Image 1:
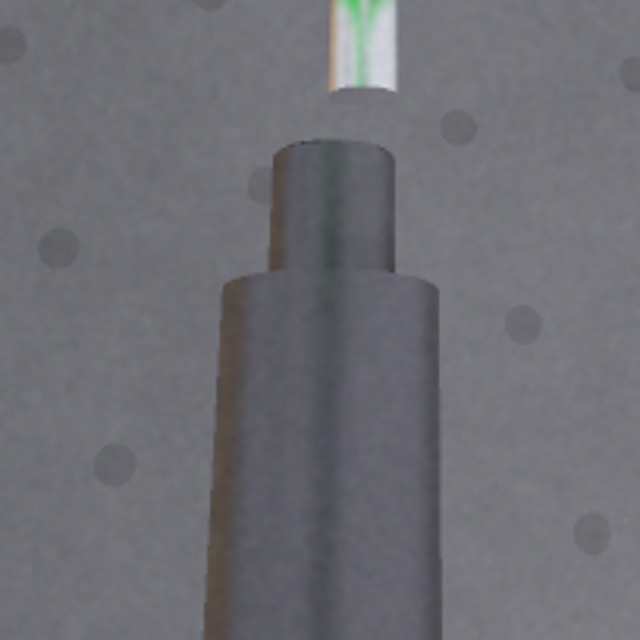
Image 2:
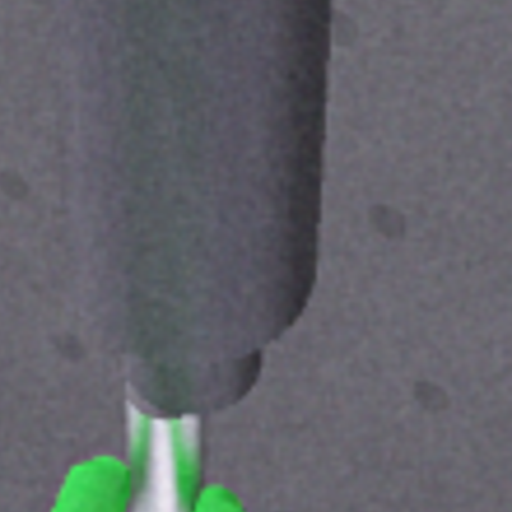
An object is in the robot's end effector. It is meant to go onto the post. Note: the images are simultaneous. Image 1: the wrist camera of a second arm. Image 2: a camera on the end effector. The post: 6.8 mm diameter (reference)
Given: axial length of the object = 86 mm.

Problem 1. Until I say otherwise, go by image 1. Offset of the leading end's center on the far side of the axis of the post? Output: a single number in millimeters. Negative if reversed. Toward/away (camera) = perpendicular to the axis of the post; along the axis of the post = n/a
-1.1
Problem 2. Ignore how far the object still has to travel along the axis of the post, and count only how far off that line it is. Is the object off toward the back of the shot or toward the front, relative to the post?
Toward the front
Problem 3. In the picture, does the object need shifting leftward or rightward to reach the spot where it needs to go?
It needs shifting rightward.
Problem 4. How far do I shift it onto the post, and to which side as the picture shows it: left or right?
2.7 mm to the right
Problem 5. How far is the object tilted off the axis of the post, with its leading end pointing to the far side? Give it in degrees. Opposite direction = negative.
+1
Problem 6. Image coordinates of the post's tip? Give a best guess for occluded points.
x=363, y=96
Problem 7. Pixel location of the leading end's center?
x=334, y=156
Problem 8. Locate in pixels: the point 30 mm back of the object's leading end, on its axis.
x=326, y=504
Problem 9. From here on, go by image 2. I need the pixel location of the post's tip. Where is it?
x=167, y=386
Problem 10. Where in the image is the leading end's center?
x=192, y=358
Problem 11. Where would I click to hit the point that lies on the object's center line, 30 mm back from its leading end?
x=191, y=104
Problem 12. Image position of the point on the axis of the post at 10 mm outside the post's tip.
x=165, y=309
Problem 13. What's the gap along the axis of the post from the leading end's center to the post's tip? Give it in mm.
6.2 mm
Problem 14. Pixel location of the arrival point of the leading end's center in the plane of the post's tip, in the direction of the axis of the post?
x=193, y=404
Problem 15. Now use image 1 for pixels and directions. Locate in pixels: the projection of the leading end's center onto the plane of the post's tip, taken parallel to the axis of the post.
x=334, y=93
